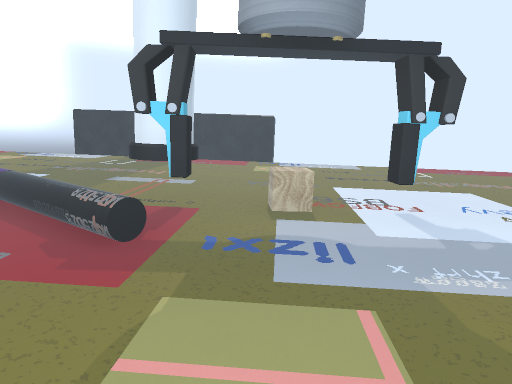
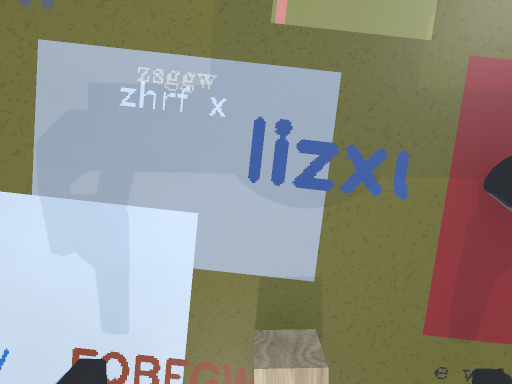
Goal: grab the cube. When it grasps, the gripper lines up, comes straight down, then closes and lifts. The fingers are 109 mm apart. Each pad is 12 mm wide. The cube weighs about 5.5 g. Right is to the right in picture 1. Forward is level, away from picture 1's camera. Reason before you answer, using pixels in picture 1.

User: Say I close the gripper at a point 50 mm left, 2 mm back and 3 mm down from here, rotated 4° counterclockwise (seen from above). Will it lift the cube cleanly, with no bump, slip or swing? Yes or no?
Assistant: Open fingertips: (92, 180) and (299, 185)
Their height above the table: 12 mm
Way in: a finger hits the cube at (299, 167).
Answer: No
